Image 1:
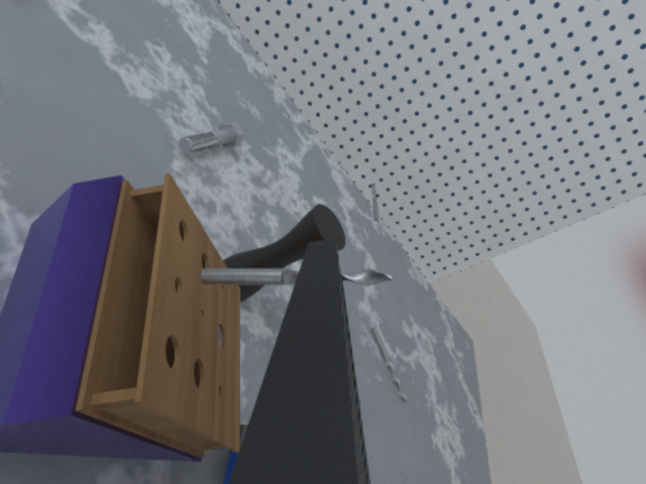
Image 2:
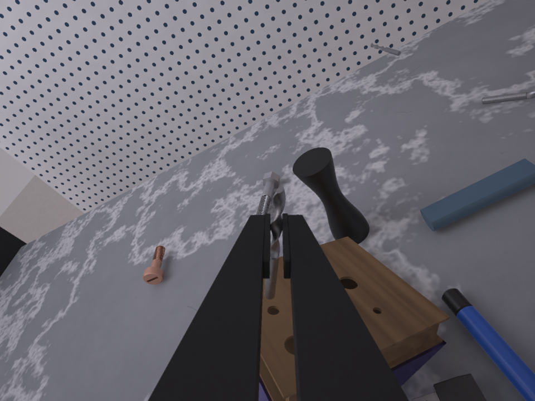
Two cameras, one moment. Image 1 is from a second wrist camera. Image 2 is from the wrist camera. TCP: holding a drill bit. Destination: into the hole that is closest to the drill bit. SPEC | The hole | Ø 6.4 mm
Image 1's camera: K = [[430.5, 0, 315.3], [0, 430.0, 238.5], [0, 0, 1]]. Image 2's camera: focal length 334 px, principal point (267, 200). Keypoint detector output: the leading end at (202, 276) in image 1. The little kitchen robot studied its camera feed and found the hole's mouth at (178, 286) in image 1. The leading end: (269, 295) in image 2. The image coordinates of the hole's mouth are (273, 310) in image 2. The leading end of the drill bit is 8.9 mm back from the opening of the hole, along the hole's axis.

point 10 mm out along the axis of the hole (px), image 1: (206, 281)
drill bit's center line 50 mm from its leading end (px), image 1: (347, 277)
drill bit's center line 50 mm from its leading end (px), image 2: (277, 218)
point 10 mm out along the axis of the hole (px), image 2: (273, 295)
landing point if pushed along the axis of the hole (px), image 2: (269, 308)
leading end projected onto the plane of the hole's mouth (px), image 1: (177, 280)
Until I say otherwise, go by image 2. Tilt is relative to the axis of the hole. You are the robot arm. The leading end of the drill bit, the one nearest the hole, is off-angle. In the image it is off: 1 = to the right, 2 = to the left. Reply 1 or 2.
2
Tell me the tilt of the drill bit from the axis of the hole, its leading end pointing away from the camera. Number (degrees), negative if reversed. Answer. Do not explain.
9.2
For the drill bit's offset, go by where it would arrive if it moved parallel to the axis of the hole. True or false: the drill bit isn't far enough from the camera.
False
